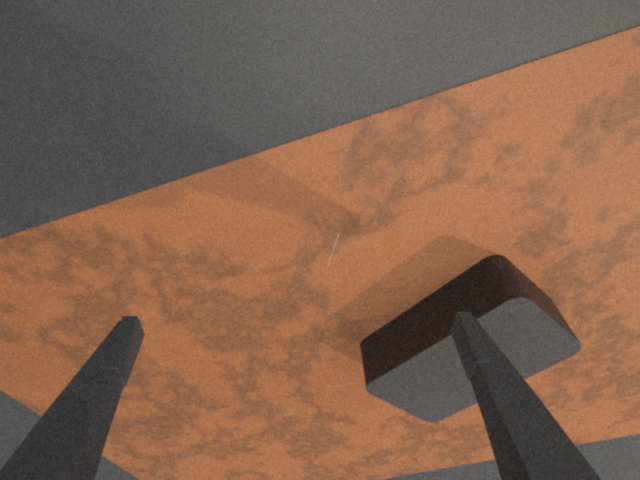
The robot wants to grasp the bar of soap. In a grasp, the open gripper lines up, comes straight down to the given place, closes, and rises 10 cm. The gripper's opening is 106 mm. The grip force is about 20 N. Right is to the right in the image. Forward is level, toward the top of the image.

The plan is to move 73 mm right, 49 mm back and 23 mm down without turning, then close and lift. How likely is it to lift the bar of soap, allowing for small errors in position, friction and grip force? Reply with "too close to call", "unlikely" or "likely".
likely

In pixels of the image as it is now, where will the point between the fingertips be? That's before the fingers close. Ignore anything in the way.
[460, 347]

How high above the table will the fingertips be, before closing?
13 mm

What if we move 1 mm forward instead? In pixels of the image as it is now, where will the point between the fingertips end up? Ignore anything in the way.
[300, 320]

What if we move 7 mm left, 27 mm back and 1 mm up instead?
[284, 371]
